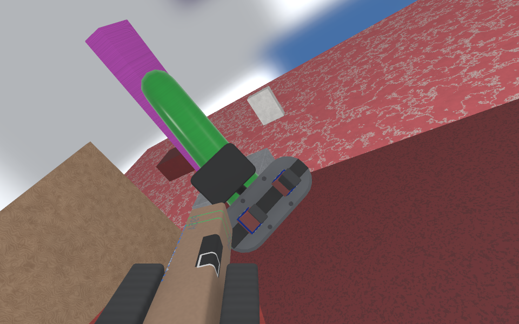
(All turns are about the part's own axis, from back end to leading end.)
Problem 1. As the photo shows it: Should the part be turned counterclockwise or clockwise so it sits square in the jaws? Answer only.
clockwise
